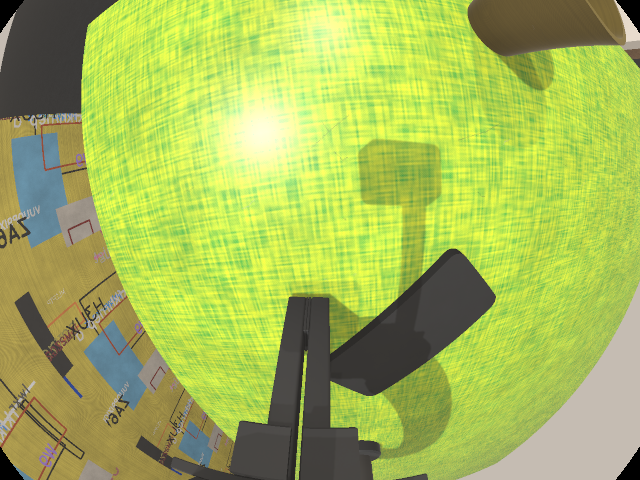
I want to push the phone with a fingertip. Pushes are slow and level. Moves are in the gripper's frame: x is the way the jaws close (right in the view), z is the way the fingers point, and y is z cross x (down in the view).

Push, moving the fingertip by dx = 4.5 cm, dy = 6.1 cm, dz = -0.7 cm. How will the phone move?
It slides, and turns counterclockwise by about 25° (seen from above).
